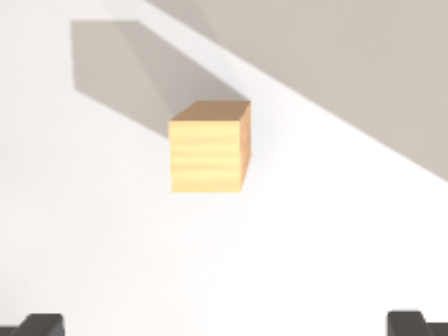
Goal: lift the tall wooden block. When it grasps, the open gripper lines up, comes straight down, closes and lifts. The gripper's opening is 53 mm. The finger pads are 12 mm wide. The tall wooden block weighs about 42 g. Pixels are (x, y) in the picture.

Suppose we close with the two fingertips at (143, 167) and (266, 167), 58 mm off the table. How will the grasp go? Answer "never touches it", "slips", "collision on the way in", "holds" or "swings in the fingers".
holds
